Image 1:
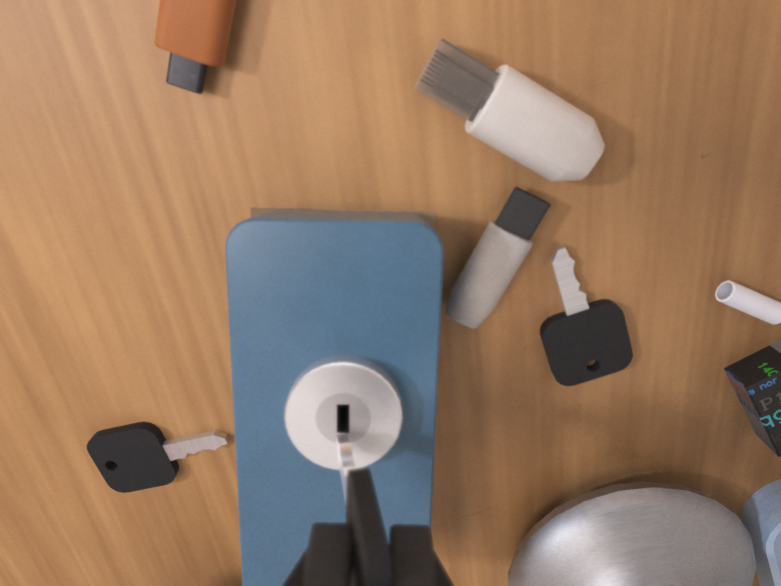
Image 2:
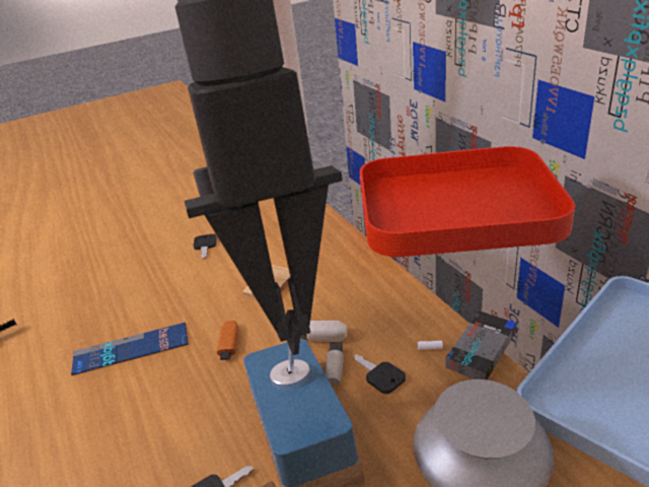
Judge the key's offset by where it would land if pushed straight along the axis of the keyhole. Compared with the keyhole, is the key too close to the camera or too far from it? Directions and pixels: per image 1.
Too far

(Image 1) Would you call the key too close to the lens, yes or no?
No

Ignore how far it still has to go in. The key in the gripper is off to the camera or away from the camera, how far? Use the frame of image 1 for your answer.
Away from the camera, 4 mm.

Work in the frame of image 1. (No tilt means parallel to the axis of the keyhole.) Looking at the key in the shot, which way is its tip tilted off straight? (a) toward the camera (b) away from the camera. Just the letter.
a

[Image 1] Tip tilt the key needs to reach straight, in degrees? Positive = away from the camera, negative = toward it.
+7.6°

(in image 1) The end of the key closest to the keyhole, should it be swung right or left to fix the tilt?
It should be swung right.
